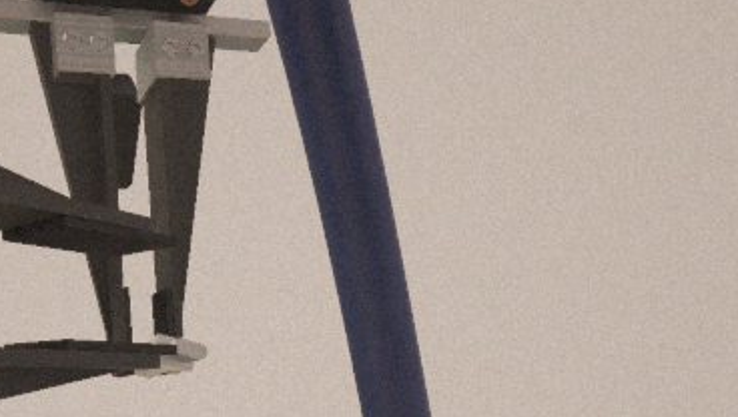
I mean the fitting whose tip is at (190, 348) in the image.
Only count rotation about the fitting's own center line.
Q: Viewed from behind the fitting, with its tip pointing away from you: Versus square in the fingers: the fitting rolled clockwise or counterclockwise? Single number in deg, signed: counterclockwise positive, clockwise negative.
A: 17
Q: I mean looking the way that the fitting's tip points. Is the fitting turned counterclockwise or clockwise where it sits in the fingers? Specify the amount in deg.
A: 17 deg counterclockwise
